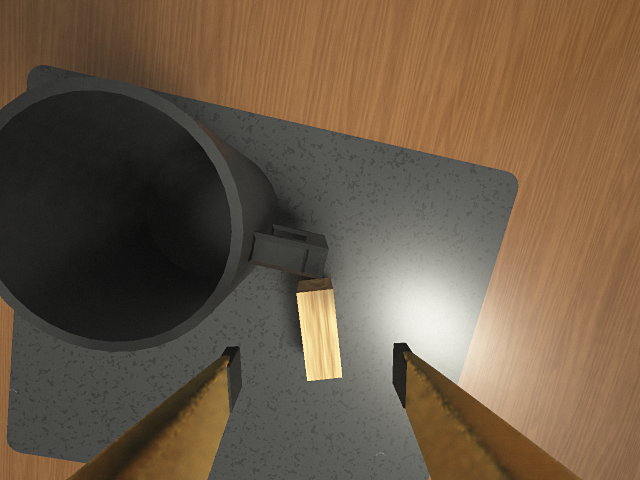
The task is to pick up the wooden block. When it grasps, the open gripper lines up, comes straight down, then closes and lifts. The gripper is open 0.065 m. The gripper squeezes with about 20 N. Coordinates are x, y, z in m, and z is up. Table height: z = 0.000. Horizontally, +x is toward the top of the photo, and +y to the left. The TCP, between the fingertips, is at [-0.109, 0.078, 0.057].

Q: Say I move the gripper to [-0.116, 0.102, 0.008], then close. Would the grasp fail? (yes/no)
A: yes

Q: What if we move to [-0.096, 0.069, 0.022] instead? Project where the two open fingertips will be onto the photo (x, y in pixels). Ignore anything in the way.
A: [274, 304] and [390, 302]

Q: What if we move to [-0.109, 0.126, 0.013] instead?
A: [182, 320] and [290, 318]

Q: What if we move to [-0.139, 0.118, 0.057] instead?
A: [152, 429] and [299, 425]
